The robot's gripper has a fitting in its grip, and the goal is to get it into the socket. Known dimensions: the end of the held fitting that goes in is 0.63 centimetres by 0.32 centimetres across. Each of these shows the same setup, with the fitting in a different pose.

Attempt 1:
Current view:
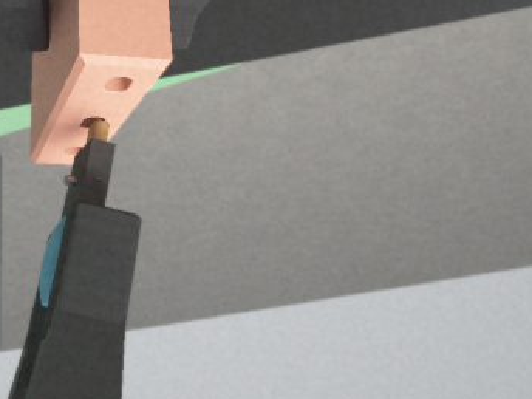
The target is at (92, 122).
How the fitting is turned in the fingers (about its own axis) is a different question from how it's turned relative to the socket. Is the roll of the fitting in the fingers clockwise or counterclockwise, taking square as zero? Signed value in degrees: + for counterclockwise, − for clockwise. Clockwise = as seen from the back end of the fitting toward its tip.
-5
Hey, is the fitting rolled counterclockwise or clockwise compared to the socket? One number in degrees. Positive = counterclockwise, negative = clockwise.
-5
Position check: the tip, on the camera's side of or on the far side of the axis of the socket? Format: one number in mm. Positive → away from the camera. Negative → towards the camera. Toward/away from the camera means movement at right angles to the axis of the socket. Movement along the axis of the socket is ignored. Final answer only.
0.2
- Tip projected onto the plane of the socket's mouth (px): (99, 123)

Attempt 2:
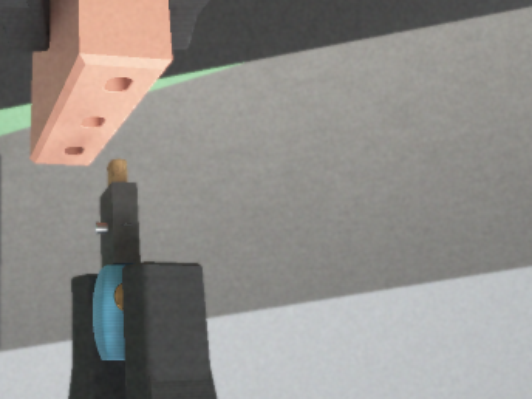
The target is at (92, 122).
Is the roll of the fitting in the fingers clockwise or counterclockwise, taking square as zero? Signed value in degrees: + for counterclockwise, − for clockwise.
15
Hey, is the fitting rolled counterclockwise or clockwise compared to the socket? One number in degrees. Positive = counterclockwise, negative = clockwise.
2
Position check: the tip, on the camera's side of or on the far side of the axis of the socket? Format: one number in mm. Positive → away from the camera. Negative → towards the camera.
1.0
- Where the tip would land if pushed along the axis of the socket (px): (115, 124)

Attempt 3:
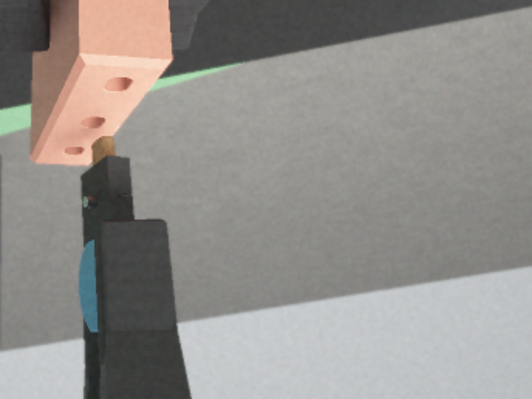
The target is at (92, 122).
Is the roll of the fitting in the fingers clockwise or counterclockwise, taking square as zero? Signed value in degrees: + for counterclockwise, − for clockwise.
-18
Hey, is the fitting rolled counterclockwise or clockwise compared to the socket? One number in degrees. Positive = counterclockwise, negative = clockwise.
-13
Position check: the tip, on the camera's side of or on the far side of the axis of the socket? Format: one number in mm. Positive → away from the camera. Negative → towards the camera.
2.0
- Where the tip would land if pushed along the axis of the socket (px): (102, 125)

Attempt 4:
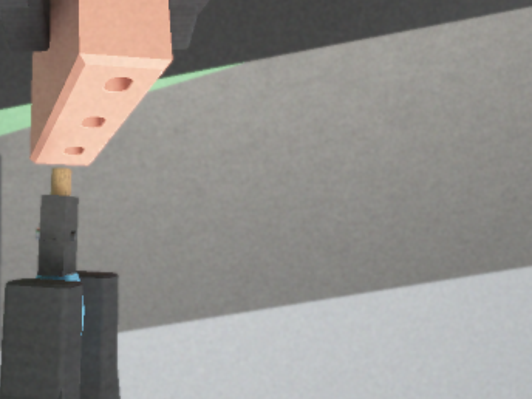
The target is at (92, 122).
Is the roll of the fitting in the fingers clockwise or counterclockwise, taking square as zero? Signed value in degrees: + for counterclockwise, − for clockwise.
-9
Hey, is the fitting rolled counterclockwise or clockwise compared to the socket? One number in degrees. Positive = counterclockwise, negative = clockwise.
21
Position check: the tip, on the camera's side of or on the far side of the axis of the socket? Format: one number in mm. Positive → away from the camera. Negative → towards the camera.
2.6
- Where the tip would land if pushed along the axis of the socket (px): (62, 127)

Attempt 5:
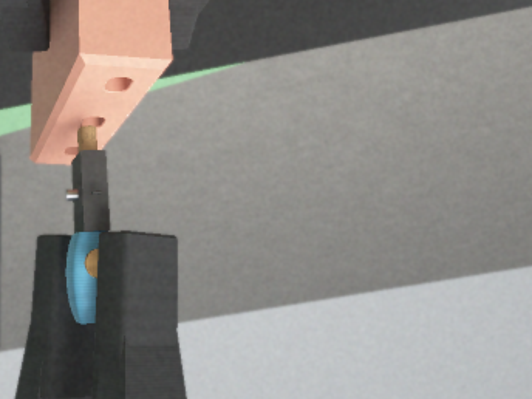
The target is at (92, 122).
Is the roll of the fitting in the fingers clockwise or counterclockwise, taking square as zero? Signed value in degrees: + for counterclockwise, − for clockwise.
25
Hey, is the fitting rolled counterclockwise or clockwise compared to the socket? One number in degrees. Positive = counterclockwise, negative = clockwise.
2
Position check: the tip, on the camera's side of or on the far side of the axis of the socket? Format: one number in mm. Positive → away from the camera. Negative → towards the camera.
-2.5
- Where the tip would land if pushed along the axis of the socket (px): (86, 119)

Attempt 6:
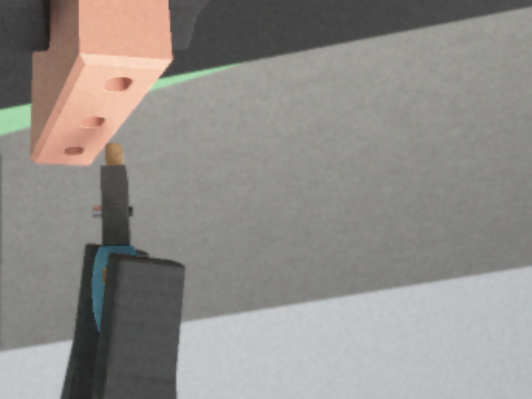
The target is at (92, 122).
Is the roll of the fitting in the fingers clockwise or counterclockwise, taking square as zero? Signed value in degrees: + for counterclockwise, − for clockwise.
16
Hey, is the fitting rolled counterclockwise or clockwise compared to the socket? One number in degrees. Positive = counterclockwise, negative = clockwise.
17
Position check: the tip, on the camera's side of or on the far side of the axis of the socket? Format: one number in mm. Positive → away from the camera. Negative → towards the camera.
1.7
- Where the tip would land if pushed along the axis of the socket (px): (113, 125)

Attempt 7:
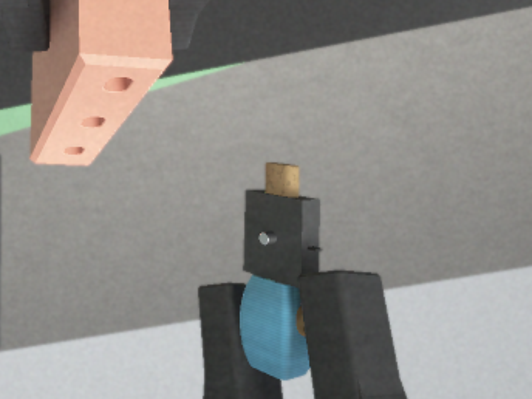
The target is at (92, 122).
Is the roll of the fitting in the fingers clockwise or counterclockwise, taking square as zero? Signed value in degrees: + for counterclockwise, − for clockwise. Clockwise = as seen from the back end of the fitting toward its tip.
1
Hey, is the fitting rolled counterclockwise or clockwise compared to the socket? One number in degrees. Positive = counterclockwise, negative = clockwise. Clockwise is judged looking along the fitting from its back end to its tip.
-25
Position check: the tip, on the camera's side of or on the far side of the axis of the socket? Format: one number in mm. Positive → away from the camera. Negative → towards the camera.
-7.1
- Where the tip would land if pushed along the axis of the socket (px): (273, 101)

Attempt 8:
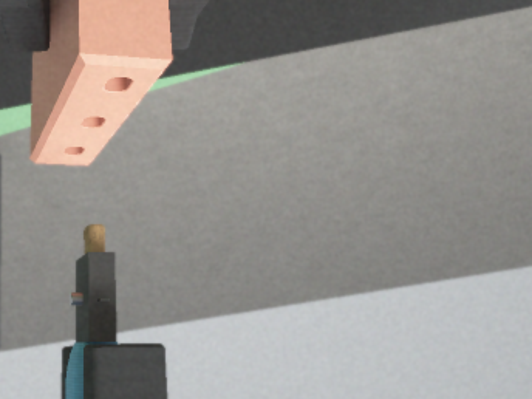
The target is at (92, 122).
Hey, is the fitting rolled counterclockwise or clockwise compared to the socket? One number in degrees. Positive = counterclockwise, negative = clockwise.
0
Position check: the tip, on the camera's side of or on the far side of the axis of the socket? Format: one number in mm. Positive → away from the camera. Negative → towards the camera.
0.0
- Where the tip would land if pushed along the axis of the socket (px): (92, 122)
